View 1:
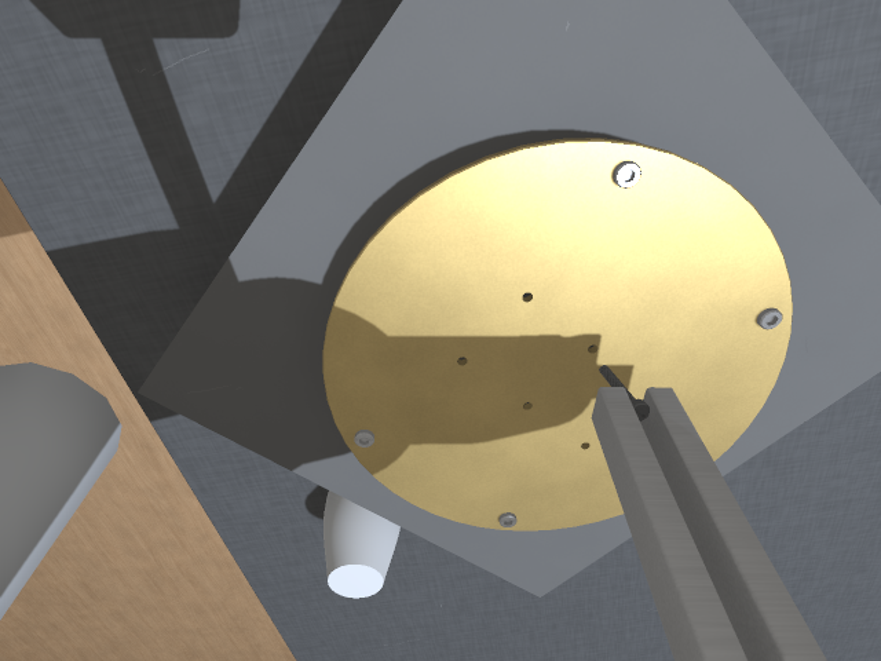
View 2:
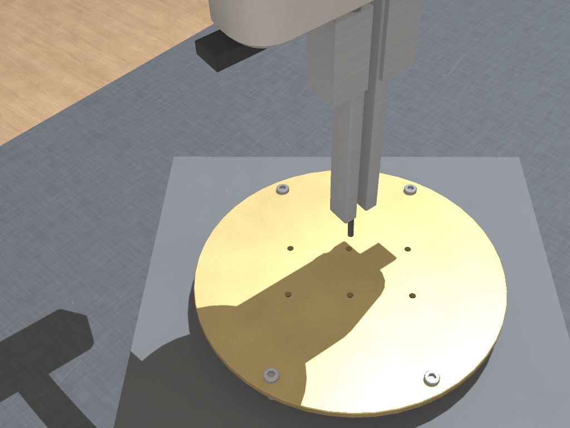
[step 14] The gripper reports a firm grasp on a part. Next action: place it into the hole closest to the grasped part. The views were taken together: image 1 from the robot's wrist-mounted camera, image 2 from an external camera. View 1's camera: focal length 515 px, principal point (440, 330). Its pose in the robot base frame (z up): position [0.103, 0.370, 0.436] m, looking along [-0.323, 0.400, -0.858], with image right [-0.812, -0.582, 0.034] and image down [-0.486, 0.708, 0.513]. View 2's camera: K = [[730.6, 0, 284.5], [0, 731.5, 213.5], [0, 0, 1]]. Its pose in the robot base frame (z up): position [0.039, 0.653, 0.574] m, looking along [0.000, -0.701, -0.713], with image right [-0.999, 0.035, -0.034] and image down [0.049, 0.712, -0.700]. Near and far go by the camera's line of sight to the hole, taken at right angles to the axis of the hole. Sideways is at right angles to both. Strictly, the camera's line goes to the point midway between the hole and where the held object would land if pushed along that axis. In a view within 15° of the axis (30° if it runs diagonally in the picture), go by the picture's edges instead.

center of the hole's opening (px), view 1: (592, 349)
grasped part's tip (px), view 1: (603, 369)
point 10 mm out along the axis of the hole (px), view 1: (602, 367)
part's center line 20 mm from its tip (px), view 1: (633, 405)
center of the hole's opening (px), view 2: (348, 248)
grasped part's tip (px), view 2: (350, 235)
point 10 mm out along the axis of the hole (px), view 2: (349, 235)
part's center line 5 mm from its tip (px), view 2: (350, 227)
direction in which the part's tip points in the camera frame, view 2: [0.04, 0.79, 0.61]
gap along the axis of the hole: 10 mm
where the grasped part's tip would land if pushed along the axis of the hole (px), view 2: (350, 249)
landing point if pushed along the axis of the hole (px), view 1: (593, 350)
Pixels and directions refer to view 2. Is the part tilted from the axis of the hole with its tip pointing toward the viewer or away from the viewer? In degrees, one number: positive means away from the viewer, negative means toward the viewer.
-8
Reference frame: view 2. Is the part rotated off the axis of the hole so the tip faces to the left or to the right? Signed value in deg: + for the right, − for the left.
+1
